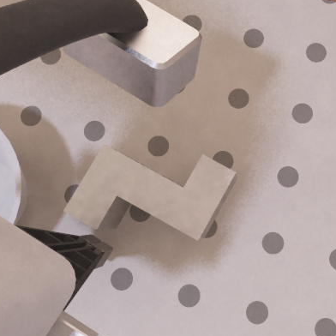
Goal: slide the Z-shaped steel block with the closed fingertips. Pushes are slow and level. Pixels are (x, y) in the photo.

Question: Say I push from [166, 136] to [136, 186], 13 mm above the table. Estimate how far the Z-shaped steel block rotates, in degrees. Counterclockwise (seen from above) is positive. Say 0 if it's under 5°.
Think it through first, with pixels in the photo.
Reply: In the photo, it goes mostly down.
The center of mass is at [157, 193].
The push's line passes left of the center of mass.
Pushing down, left of the center of mass, turns it counterclockwise.
Answer: 20
